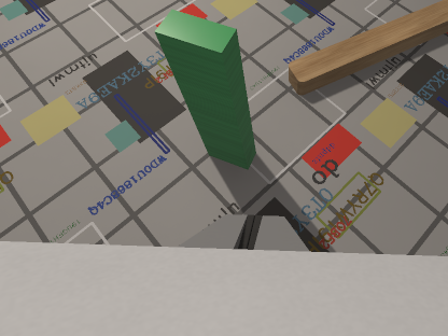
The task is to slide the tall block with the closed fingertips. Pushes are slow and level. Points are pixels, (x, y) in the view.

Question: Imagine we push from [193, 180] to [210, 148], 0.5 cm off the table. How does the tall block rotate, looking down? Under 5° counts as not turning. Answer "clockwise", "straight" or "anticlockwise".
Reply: clockwise
